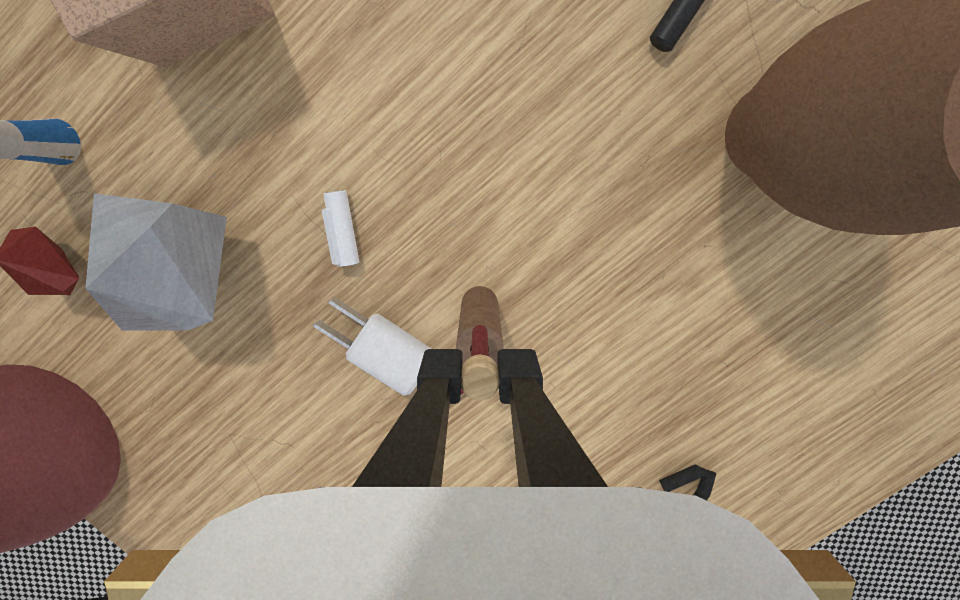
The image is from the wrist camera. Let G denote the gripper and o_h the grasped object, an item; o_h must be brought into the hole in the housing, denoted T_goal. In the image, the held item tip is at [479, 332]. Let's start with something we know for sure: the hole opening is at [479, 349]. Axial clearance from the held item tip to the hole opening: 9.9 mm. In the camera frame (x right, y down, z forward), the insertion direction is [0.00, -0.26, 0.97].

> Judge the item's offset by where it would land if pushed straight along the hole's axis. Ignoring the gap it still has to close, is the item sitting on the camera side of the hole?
Yes
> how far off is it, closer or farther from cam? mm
closer, 9.2 mm
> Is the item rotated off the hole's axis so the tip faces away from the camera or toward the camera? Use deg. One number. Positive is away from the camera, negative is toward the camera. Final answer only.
0
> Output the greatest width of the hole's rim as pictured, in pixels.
19 px
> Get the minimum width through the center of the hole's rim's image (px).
18 px
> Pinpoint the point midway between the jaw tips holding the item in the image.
[479, 361]
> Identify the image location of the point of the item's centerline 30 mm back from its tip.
[479, 367]
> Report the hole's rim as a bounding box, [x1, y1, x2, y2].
[470, 340, 489, 358]
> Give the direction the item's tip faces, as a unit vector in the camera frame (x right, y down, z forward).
[0.00, -0.25, 0.97]
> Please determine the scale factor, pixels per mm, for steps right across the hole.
3.0
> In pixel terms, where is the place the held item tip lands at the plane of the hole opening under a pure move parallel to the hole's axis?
[479, 323]
